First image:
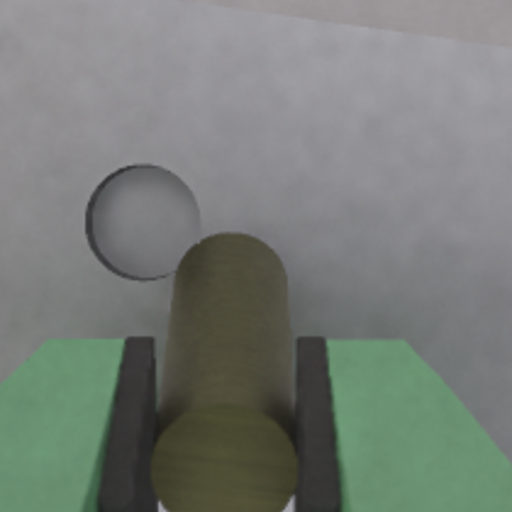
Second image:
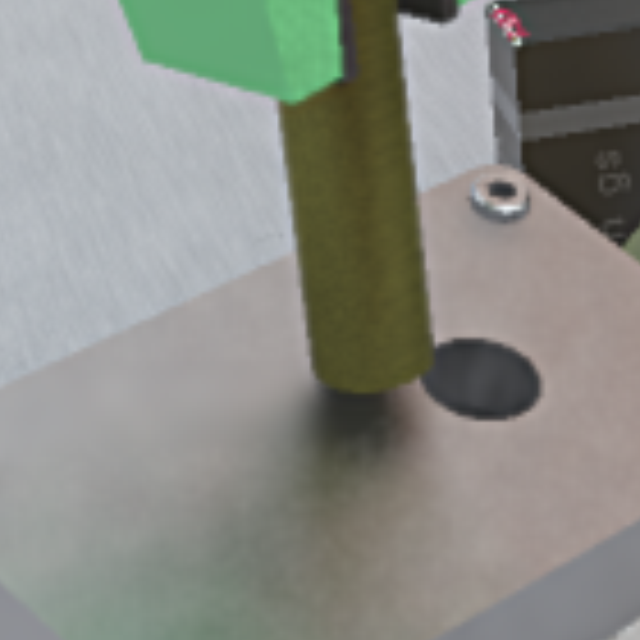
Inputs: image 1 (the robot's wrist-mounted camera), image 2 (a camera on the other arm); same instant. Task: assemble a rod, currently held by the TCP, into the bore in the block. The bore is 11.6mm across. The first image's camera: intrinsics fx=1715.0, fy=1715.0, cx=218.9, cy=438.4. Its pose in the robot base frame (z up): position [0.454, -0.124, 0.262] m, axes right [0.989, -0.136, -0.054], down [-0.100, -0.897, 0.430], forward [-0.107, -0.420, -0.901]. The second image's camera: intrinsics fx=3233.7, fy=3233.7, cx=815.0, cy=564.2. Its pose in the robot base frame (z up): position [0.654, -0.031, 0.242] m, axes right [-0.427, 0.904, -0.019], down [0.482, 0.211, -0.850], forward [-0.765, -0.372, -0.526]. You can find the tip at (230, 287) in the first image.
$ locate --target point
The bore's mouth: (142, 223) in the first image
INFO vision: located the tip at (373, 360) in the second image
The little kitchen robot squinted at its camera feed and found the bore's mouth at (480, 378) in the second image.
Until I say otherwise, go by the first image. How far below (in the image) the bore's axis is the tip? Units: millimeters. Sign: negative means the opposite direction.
6.2

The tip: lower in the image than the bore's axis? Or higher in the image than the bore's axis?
Lower

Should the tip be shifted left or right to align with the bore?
Left

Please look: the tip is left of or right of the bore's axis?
Right

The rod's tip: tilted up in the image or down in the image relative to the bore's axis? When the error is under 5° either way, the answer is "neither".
Up

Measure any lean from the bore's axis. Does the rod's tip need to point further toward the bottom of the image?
Yes

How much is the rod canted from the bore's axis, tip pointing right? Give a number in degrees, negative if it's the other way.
0

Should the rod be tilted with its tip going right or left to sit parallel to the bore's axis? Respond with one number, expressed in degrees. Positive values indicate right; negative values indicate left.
0

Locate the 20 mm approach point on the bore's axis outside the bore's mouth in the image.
(130, 224)

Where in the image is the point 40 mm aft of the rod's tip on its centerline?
(224, 463)

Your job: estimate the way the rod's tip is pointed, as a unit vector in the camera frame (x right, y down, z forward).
[0.02, -0.42, 0.91]

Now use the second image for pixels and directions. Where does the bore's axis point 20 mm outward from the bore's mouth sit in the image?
(514, 211)

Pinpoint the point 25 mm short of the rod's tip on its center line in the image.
(343, 110)

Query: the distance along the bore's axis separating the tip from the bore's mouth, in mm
3.3 mm

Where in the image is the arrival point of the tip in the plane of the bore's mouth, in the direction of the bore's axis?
(368, 387)

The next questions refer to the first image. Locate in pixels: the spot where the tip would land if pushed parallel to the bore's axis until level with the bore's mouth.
(231, 285)
